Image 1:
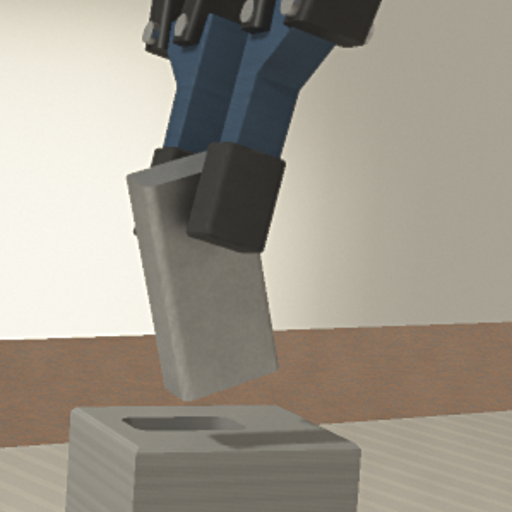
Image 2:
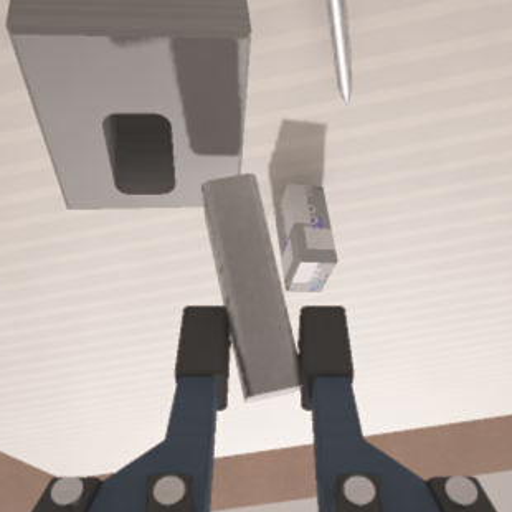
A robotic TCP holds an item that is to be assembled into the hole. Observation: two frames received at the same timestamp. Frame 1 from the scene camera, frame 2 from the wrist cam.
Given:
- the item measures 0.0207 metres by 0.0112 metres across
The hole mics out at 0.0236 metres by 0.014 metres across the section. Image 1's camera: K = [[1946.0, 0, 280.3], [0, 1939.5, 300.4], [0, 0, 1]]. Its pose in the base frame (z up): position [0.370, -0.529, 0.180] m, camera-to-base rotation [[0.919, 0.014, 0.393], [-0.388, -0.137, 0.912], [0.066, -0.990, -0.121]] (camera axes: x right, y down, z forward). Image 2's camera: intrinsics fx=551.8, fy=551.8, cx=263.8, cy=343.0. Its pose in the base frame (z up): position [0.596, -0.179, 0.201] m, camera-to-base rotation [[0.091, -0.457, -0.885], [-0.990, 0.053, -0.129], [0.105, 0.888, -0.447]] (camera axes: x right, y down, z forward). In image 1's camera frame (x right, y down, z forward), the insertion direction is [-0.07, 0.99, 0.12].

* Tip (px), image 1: x=222, y=377
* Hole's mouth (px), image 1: x=183, y=423
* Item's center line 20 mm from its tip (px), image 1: x=205, y=280
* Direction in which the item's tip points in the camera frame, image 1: [0.15, 0.92, 0.36]
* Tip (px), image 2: x=228, y=199
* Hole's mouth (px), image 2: x=141, y=157
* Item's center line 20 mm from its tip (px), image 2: x=248, y=288
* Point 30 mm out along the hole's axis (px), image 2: x=142, y=270
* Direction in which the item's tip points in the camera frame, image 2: [-0.22, -0.96, 0.15]
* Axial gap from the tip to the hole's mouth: 12.6 mm
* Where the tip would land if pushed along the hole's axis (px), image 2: x=224, y=155
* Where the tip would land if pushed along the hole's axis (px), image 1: x=217, y=442
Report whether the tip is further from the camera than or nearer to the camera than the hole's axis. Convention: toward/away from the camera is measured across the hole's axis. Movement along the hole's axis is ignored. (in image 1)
Nearer
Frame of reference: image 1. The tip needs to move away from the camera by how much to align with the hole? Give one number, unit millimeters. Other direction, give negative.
16.9
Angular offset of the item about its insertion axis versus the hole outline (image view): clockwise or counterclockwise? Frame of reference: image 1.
counterclockwise
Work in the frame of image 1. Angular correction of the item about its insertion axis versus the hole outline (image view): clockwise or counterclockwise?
clockwise
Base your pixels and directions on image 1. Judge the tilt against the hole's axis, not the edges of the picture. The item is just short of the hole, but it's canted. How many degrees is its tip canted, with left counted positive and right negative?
-13°
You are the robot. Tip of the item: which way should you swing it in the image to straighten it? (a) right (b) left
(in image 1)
b
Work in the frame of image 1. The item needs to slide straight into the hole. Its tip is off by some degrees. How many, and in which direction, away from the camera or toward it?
14 degrees, away from the camera.
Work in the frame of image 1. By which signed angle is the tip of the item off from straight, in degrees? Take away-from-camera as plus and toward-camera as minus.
+14°
